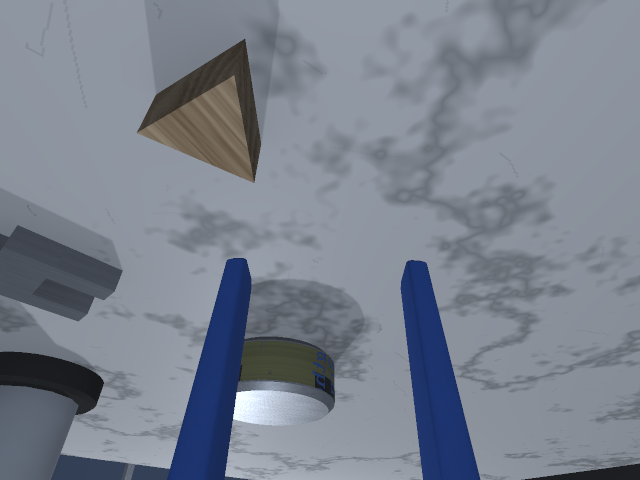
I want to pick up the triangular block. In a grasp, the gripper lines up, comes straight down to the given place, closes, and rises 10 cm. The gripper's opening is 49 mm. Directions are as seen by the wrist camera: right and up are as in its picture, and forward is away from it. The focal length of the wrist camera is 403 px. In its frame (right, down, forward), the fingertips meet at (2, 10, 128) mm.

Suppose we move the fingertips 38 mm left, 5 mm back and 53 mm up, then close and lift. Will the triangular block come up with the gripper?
Yes.

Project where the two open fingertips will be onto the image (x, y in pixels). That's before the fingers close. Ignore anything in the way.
(122, 99) and (282, 100)

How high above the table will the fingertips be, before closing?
7 mm

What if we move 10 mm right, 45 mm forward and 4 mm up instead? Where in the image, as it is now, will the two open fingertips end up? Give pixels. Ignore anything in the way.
(290, 253) and (404, 254)

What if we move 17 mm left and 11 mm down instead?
(194, 305) and (348, 307)

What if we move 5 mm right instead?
(264, 270) and (418, 272)

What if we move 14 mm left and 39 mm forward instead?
(231, 263) and (349, 265)
